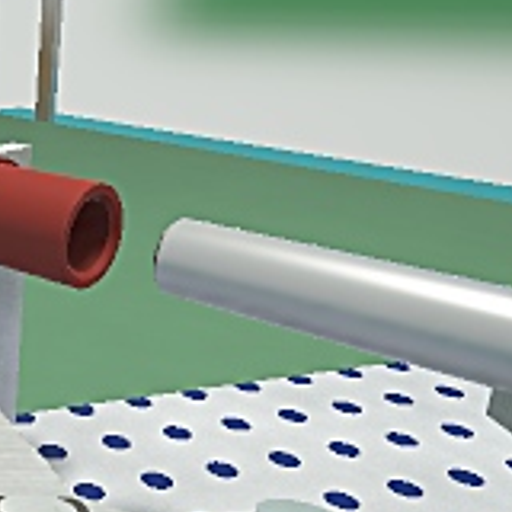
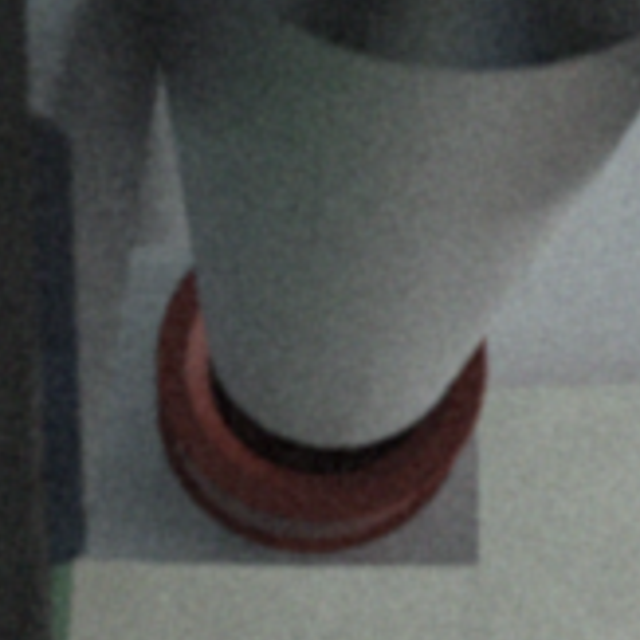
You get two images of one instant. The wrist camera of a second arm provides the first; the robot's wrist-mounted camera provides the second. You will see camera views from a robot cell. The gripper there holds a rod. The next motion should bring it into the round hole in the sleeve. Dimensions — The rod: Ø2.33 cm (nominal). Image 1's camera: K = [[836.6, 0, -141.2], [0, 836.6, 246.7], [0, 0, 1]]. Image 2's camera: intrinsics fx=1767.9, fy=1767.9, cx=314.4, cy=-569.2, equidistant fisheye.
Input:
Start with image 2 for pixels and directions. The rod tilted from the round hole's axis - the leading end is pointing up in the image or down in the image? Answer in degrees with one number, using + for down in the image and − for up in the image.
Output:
1

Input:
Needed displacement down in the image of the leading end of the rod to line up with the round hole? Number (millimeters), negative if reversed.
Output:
-0.2
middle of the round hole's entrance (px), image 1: [93, 237]
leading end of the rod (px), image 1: [170, 255]
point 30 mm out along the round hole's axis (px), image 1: [181, 258]
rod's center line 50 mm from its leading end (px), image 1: [351, 300]
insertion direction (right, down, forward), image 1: [-0.66, -0.22, 0.71]
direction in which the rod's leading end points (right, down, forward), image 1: [-0.66, -0.22, 0.72]
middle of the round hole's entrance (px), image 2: [322, 362]
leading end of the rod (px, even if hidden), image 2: [334, 326]
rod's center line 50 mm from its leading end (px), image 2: [364, 199]
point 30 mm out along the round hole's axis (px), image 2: [333, 317]
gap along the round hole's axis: 26.5 mm
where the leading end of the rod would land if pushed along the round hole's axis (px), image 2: [324, 365]
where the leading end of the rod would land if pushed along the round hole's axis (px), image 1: [94, 236]
